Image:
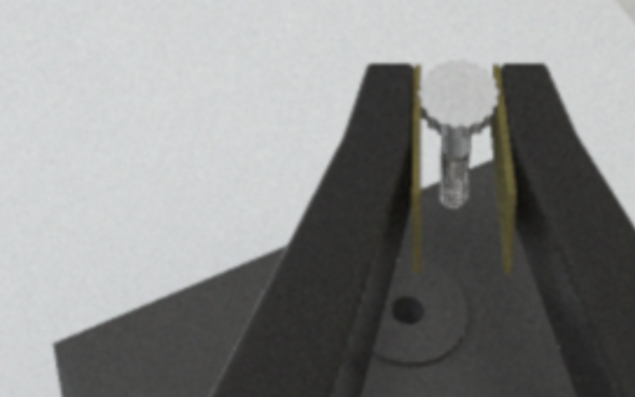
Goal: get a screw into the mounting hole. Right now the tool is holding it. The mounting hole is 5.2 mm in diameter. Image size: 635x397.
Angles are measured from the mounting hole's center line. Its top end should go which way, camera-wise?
Away from the camera.
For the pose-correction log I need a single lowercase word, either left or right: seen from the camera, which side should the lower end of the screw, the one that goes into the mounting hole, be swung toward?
left
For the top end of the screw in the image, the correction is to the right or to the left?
right
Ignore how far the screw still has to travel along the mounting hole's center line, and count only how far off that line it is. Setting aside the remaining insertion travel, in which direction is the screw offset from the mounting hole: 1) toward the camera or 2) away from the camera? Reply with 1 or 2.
1
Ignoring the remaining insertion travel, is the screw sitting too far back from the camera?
No.
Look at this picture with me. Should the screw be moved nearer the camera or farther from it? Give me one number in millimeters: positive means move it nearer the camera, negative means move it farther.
-0.7 mm
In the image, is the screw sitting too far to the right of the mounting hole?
Yes
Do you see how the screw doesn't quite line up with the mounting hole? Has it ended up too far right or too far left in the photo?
It's ended up too far right.
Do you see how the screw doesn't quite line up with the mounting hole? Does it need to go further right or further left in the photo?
It needs to go further left.
